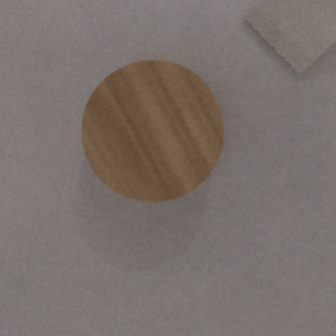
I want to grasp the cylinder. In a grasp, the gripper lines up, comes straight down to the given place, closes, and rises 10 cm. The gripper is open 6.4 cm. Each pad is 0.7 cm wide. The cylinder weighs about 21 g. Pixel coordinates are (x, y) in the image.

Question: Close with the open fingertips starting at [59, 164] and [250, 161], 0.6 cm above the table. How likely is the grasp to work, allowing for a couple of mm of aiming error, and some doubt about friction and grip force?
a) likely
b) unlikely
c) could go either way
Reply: c
